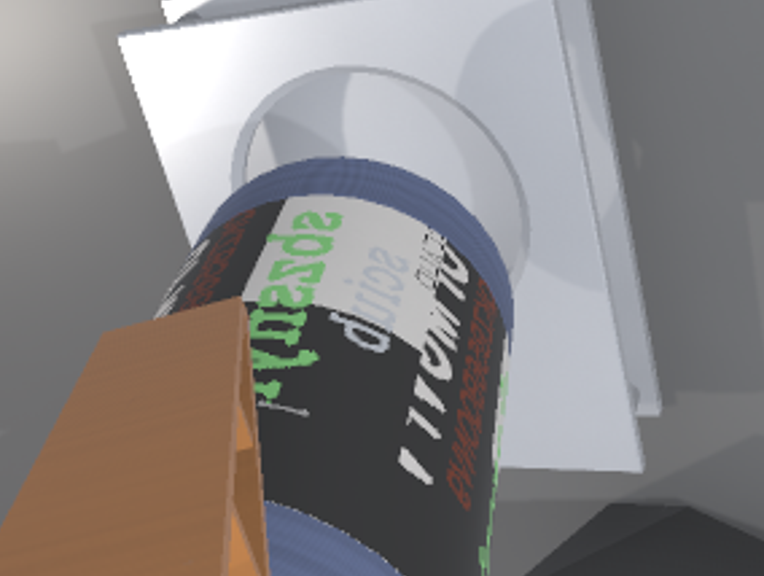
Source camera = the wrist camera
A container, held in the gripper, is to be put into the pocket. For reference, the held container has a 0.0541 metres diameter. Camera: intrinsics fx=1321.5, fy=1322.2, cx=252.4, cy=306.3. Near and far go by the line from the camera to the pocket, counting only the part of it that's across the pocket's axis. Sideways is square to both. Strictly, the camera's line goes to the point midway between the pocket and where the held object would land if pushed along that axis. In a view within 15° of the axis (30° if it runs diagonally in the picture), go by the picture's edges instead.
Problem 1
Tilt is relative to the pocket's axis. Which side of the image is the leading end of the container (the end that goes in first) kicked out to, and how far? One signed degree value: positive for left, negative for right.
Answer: 8°

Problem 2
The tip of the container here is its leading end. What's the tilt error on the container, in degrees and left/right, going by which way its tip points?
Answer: 8° left

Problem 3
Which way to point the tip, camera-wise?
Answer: Toward the camera.

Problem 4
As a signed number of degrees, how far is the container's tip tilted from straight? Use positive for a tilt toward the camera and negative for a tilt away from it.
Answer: -10°

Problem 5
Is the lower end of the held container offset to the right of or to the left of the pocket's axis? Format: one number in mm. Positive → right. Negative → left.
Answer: +5

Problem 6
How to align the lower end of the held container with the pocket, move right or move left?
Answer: Left

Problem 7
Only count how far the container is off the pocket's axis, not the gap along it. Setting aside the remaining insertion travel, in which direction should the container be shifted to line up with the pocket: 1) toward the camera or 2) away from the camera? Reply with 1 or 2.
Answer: 2
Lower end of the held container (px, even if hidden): [349, 302]
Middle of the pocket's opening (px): [373, 213]
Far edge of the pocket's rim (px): [311, 306]
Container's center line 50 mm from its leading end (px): [290, 483]
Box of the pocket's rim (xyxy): [240, 76, 518, 335]
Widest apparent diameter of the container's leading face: 301 px
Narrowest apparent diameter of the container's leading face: 258 px
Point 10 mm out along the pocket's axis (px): [355, 240]
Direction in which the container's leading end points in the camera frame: [0.22, -0.49, 0.84]
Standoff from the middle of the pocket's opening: 31 mm
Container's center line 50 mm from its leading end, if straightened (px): [220, 494]
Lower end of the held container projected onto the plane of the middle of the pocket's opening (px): [410, 211]
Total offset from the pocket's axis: 7 mm
